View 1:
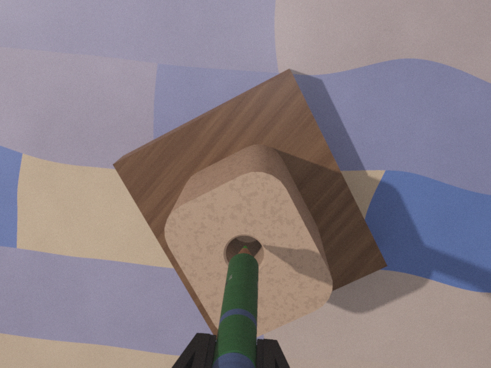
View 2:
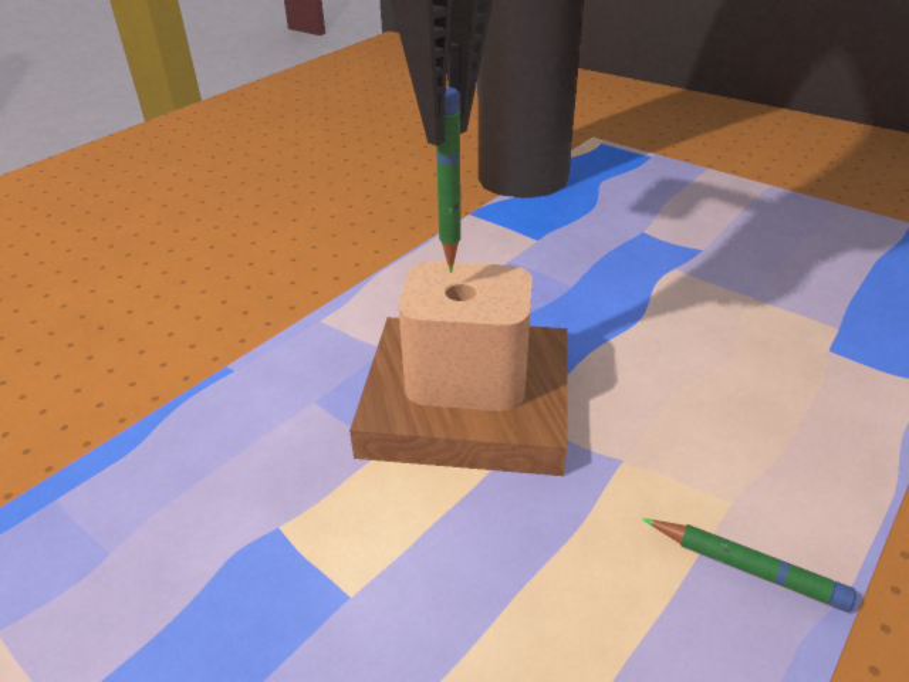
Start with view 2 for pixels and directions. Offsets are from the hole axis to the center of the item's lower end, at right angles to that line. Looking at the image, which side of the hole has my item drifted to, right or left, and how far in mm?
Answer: Left, 4.8 mm
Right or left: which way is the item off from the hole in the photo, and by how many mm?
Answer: Left, 4.8 mm
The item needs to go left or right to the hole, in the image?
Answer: Right
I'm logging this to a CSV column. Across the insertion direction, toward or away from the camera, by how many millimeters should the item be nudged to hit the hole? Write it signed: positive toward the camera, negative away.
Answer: 4.0
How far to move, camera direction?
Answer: 4.0 mm toward the camera.
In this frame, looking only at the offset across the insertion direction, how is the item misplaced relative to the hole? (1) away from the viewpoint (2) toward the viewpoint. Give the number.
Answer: 1
